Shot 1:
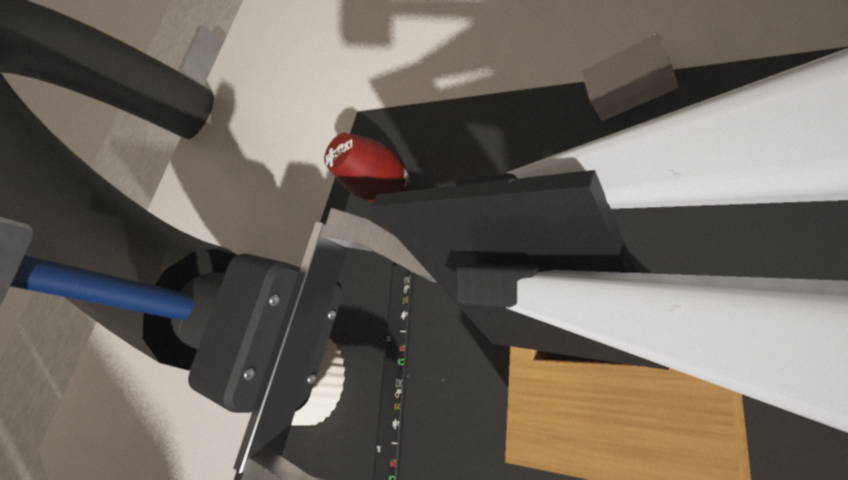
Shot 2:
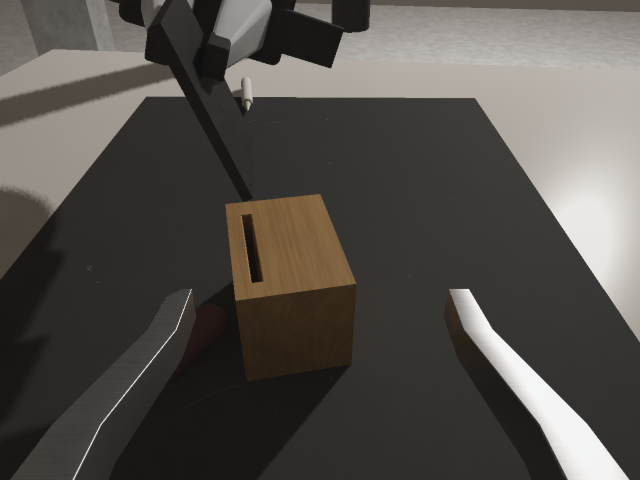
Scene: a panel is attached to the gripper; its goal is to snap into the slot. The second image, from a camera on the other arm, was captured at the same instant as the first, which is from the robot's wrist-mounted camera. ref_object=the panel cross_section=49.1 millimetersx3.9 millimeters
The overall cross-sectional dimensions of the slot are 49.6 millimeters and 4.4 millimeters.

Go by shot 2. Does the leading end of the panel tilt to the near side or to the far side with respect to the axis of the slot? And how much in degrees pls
0 degrees

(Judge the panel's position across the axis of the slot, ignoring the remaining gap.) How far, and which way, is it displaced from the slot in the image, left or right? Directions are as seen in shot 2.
2.2 mm right

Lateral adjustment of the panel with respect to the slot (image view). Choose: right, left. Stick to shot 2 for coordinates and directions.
Left

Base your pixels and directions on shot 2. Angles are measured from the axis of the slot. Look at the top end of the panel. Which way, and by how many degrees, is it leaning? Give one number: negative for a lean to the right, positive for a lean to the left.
+19°

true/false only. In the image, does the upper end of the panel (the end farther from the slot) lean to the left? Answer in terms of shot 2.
true

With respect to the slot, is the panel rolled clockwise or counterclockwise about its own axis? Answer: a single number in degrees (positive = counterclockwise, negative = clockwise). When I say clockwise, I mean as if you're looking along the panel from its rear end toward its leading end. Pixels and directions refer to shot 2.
-6

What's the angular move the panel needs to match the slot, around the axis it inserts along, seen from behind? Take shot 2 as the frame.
6 degrees counterclockwise

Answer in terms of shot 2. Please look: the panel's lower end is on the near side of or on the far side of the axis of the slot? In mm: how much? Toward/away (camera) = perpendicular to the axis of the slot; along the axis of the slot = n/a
3.0 mm to the far side

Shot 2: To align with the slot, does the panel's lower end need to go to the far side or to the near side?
near side
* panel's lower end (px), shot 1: (571, 349)
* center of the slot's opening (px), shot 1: (600, 356)
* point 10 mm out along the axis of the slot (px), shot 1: (591, 352)
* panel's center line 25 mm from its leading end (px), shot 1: (538, 301)
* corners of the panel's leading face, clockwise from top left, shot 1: (496, 332), (670, 355), (668, 370), (492, 344)
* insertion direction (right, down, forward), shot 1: [0.59, 0.31, 0.75]
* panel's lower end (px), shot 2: (248, 167)
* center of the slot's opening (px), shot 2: (251, 245)
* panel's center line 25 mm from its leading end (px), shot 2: (221, 113)
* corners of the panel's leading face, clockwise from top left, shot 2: (245, 141), (253, 138), (253, 199), (243, 202)
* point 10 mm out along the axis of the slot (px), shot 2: (249, 226)
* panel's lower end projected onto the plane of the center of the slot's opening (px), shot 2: (255, 240)
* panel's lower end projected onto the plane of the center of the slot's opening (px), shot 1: (609, 363)
